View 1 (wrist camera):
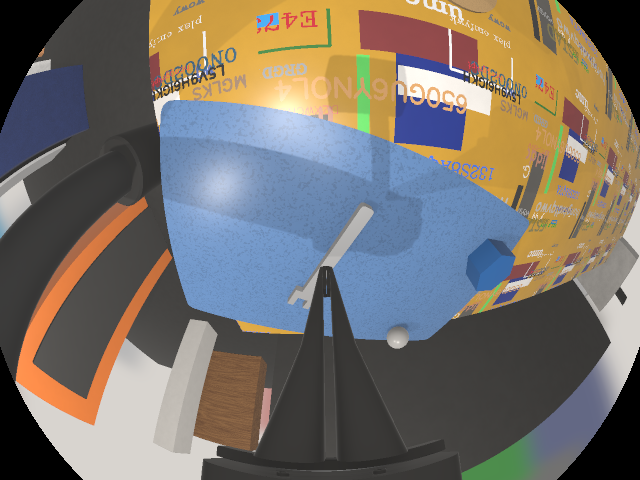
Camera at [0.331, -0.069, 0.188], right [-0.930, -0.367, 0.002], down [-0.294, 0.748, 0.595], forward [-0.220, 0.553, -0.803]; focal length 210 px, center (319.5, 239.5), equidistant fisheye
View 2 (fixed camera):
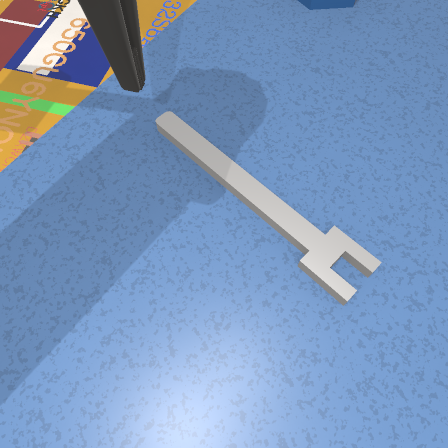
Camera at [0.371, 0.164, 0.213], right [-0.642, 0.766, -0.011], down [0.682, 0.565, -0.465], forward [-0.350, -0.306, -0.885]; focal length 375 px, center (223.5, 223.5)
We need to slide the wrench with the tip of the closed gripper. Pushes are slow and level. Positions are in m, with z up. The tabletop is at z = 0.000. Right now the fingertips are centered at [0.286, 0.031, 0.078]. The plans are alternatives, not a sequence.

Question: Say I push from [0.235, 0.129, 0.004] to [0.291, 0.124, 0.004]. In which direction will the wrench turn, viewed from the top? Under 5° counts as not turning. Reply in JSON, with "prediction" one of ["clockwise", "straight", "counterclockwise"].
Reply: {"prediction": "clockwise"}

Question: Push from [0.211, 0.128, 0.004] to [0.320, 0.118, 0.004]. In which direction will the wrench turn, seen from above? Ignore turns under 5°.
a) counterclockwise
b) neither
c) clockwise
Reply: c

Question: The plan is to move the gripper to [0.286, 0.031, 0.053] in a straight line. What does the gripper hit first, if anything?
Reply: Nothing

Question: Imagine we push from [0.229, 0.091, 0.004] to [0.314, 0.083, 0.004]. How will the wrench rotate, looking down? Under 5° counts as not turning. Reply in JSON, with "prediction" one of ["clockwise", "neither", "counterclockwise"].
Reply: {"prediction": "counterclockwise"}

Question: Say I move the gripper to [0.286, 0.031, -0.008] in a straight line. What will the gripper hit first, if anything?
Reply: The table

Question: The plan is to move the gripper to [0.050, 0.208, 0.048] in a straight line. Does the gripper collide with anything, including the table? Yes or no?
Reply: No

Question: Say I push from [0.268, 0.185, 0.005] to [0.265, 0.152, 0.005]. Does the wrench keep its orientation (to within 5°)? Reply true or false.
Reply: true

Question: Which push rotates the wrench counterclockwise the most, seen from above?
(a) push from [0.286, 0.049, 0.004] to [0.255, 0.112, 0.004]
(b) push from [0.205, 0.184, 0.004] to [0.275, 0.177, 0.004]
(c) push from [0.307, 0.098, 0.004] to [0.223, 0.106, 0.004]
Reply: (c)

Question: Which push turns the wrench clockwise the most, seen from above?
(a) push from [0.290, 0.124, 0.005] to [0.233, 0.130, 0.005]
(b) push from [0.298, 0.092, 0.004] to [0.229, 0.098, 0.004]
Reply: (b)

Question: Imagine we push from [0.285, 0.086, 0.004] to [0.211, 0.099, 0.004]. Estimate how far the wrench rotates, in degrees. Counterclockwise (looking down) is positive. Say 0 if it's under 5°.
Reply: -39

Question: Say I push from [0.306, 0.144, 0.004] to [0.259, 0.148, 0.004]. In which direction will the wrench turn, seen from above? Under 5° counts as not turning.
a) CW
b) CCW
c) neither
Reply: b

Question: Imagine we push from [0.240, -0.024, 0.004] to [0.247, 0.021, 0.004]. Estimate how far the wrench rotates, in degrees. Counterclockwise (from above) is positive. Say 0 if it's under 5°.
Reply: 0

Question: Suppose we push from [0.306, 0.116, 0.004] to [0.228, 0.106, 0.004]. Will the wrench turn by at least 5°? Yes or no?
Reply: Yes

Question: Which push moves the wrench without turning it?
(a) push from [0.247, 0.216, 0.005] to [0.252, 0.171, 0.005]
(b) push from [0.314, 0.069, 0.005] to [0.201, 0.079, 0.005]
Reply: (a)
